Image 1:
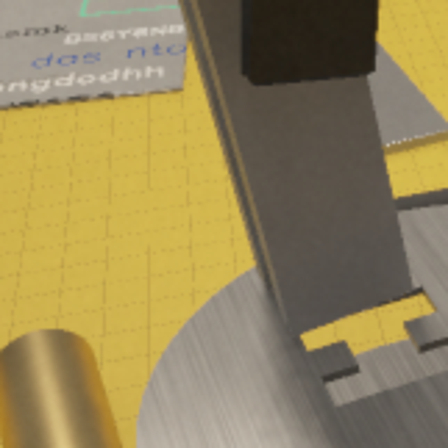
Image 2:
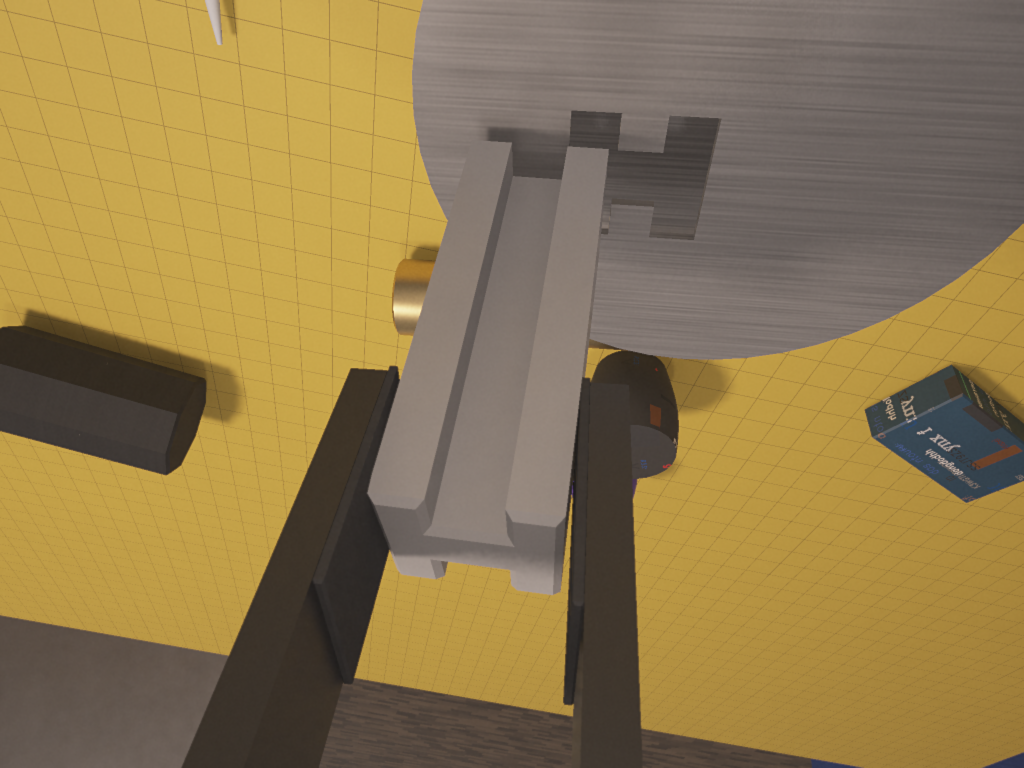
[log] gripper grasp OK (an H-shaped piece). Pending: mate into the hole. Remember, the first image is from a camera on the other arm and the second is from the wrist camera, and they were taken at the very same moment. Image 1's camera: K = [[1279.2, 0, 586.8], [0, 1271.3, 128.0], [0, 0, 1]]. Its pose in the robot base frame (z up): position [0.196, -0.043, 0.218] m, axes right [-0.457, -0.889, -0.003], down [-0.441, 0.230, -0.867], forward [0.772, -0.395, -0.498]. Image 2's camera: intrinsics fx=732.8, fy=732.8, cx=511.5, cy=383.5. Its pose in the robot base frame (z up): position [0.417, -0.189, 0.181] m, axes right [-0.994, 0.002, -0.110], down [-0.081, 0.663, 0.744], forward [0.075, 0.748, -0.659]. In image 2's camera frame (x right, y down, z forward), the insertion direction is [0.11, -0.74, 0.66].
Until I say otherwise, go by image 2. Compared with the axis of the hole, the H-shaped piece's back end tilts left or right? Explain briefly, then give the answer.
Tip at (540, 195)
50 mm back along its center line: (504, 379)
If it were straight, that would be at (515, 363)
The difference has a component of 11.6 px left
At about 5.73 px/mm, that's 11.6 / 5.73 = 2.0 mm
Its back end leans asin(2.0 / 50) = 2° that way, so its tip points right
=> Left

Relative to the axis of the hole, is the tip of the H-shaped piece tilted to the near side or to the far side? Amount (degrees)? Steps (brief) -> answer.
Tip at (540, 195)
50 mm back along its center line: (504, 379)
If it were straight, that would be at (515, 363)
The difference has a component of 18.0 px to the far side
At about 3.89 px/mm, that's 18.0 / 3.89 = 4.6 mm
Its back end leans asin(4.6 / 50) = 5° that way, so its tip points to the near side
=> 5° to the near side

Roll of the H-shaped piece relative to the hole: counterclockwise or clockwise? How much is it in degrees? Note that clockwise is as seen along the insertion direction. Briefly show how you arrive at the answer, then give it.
Across its tip, its midline runs from (482, 191) to (598, 200)
Matched to the hole, that would run from (482, 190) to (598, 200)
So it's rolled about 1° counterclockwise
=> 1° counterclockwise

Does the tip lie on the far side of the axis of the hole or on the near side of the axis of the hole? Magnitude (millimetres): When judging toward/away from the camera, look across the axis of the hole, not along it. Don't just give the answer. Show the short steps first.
Image 2: tip at (540, 195), hole at (636, 179)
Image 1: tip at (335, 285), hole at (381, 342)
Let g be the gap along the axis, d the offset away from image 2's camera, and s the offset to the right in image 2
s ≈ -20.3 mm
In image 2 it looks 2.4 mm out along the axis: 0.54 g + 0.84 d + 0.1 s = 2.4
In image 1 it looks 14.0 mm out along the axis: 0.78 g - 0.17 d - 0.6 s = 14.0
Solving: g = 3.1 mm, d = 3.3 mm
=> 3.3 mm to the far side

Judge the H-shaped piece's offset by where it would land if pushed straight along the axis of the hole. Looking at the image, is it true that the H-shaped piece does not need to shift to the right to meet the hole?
No

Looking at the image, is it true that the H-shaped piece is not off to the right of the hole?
Yes
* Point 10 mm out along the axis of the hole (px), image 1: (377, 305)
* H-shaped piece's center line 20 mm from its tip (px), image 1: (316, 211)
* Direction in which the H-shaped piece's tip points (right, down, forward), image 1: [0.10, 0.86, 0.50]
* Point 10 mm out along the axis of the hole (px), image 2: (636, 206)
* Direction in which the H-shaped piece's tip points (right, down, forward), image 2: [0.15, -0.80, 0.58]
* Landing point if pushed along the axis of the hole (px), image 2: (541, 187)
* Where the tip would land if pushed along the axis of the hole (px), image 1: (336, 296)

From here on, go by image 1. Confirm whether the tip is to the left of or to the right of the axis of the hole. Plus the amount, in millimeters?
8.5 mm left

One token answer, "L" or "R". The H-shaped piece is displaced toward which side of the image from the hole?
L
